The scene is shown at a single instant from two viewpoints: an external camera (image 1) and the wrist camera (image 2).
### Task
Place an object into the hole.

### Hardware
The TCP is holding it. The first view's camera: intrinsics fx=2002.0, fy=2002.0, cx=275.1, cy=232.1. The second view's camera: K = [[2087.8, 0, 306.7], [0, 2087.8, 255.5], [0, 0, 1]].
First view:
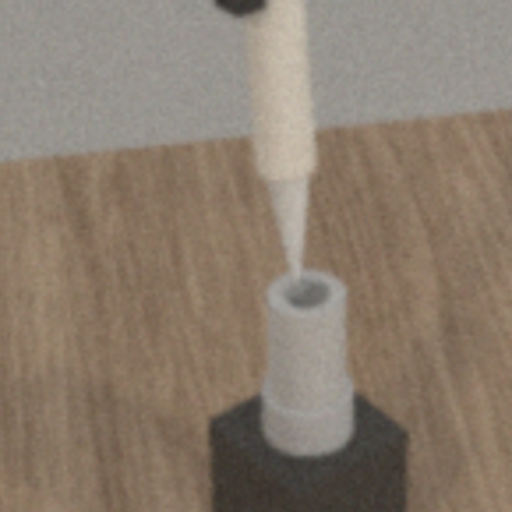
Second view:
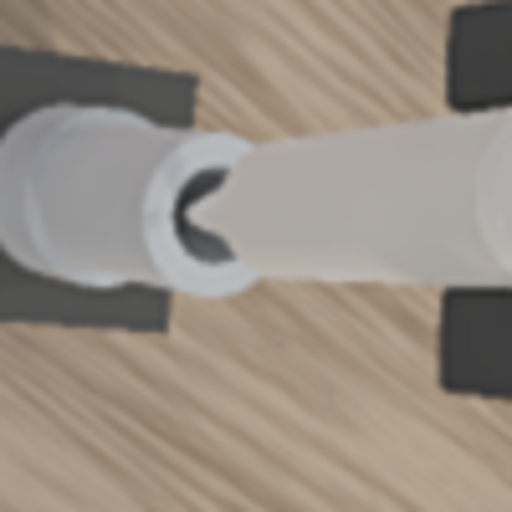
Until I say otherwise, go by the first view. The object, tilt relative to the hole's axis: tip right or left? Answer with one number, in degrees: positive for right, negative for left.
4
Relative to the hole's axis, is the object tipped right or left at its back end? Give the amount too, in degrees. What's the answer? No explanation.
4° left
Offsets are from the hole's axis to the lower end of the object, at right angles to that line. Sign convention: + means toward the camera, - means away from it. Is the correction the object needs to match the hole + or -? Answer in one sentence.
The correction is +.
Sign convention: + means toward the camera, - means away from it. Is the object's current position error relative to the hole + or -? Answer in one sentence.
The error is -.
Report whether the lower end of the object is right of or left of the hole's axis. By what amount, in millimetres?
2.6 mm left
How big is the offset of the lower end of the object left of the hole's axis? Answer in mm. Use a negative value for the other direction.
2.6
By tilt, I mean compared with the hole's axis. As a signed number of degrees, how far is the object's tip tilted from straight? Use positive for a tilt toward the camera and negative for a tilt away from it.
+11°
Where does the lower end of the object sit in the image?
[296, 280]
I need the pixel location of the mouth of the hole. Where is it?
[306, 293]
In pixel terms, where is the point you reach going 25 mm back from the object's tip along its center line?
[288, 191]
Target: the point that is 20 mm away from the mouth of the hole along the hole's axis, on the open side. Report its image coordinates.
[305, 230]
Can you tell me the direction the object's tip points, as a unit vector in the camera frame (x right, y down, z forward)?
[0.08, 0.90, 0.42]
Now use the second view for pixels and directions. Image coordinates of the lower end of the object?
[195, 214]
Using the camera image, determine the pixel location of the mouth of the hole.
[216, 215]
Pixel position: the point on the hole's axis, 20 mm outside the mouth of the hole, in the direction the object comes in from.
[299, 229]
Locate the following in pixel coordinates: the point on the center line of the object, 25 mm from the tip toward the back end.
[264, 210]
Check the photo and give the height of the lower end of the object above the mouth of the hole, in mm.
2.1
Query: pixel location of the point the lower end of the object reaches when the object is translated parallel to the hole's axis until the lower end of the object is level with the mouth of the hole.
[187, 212]
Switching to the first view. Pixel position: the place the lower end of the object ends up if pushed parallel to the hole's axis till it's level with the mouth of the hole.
[296, 286]
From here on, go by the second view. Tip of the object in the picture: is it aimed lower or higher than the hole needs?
lower
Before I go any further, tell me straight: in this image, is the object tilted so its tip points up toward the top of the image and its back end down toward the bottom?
No
